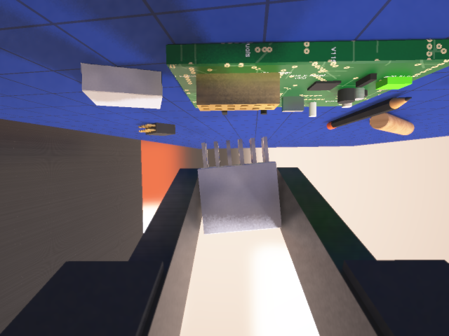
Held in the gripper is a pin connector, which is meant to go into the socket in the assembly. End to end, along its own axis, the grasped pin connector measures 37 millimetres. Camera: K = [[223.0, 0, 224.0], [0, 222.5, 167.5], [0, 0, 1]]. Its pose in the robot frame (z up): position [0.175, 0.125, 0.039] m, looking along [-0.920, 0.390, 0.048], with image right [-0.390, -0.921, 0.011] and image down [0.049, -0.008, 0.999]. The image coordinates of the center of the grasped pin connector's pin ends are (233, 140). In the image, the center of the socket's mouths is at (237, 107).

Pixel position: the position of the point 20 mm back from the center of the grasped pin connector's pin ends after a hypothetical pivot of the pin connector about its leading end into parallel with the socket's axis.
(234, 187)
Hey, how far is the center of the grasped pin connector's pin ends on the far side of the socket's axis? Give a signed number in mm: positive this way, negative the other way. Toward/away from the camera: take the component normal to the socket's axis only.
5.2
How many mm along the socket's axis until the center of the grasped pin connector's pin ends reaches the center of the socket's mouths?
12.6 mm
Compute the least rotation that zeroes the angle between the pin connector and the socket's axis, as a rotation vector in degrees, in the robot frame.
[-5, 1, 0]
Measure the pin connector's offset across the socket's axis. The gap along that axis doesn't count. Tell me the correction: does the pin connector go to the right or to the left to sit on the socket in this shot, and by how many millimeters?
To the right, 1.6 millimeters
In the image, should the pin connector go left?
No
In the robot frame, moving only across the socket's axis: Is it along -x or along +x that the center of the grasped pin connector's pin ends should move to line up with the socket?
+x
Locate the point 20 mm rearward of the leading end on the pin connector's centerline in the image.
(238, 187)
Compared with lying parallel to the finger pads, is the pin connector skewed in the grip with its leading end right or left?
Left
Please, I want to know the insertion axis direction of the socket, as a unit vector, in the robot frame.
[0.00, 0.00, -1.00]
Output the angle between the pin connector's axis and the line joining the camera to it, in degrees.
85
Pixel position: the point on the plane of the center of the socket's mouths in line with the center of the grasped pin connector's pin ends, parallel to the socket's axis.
(233, 110)
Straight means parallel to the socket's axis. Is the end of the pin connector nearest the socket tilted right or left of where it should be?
left
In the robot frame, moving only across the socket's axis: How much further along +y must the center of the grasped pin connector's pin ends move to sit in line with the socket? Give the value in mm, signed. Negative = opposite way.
-3.3
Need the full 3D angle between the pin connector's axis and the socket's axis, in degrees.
5
